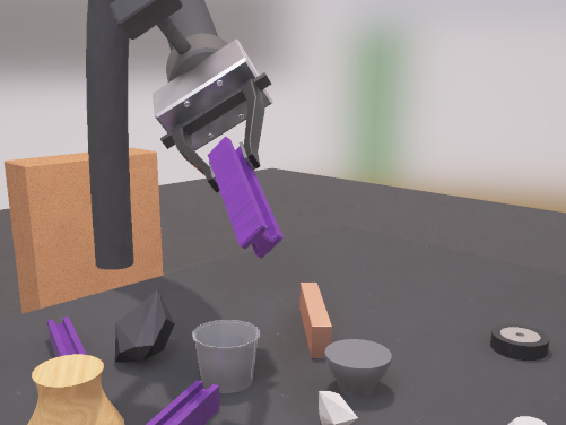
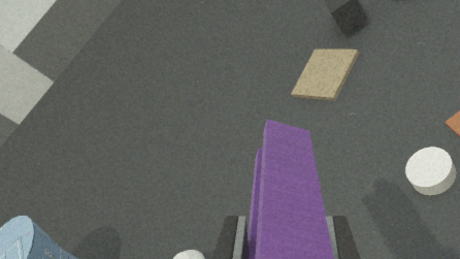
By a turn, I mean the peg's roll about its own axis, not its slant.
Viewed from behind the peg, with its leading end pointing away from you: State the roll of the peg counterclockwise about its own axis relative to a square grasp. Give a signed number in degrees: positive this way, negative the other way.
-17
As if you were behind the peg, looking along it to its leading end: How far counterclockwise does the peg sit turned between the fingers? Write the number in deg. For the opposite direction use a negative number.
-17
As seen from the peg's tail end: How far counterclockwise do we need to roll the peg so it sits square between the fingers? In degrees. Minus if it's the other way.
17
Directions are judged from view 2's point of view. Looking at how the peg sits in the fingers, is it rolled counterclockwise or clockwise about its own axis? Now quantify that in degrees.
Clockwise, 17°
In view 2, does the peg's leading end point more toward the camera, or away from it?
Away
